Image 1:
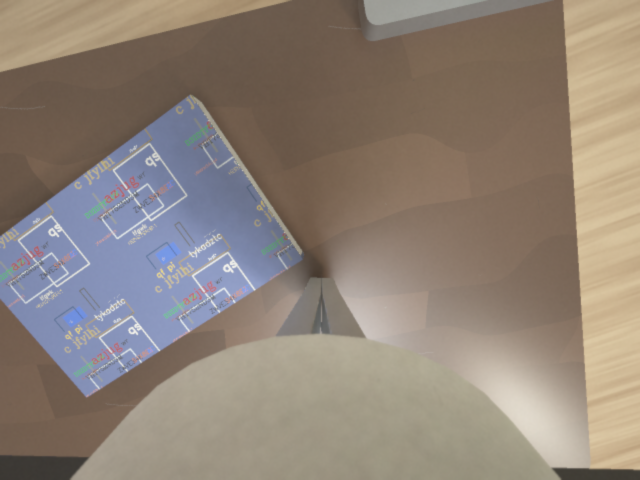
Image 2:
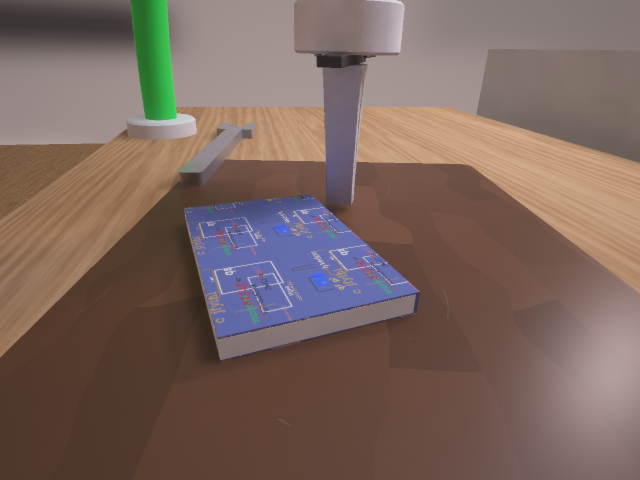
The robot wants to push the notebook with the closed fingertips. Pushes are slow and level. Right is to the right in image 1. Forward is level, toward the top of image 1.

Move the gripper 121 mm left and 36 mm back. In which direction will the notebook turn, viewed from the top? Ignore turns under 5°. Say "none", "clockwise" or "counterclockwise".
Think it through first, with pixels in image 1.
The push goes from [321, 295] to [104, 356].
In image 1, it goes mostly left.
The center of mass is at [141, 257].
The push's line passes below the center of mass.
Pushing left, below the center of mass, turns it clockwise.
Answer: clockwise
